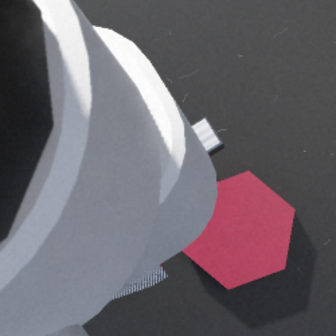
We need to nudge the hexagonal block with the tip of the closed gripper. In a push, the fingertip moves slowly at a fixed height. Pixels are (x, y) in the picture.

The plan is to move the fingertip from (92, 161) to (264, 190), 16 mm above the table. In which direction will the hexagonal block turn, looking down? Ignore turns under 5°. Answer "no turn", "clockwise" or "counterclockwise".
clockwise
